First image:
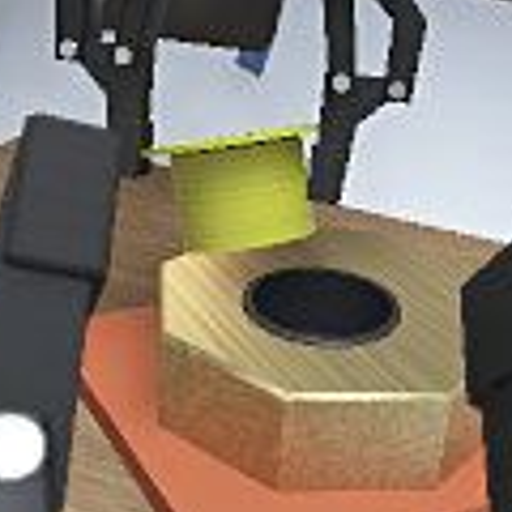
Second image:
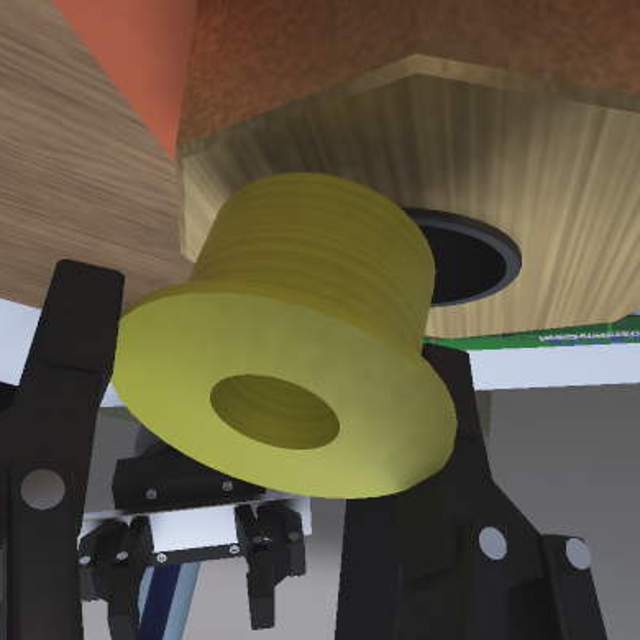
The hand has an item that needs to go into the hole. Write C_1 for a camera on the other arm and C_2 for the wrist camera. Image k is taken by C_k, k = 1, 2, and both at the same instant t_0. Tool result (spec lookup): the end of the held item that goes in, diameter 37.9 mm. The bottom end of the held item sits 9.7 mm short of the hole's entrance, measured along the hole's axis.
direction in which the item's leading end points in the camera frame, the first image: [0.15, 0.97, 0.19]
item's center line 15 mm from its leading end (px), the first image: (242, 188)
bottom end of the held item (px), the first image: (250, 240)
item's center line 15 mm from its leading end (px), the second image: (298, 335)
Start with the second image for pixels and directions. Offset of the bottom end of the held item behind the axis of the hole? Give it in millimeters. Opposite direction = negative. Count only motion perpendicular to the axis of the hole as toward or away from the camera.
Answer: -22
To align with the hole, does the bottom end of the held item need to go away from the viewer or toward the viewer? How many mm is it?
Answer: 22 mm away
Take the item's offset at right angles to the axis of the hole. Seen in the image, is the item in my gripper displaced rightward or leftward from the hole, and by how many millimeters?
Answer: Leftward, 15 mm
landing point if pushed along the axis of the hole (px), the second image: (325, 212)
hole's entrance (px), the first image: (322, 301)
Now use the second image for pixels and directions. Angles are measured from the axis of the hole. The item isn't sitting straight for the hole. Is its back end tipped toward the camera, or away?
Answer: Toward
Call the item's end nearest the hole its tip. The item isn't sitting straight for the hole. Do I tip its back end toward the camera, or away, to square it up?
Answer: Away
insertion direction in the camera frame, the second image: [0.10, -0.97, 0.21]
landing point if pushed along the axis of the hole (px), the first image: (248, 270)
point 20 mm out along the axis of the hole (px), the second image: (395, 366)
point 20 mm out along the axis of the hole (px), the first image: (329, 236)
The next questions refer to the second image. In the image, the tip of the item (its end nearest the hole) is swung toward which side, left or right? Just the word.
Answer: right
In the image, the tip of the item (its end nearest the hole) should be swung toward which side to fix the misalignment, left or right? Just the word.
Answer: left
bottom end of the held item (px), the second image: (320, 265)
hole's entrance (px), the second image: (402, 269)
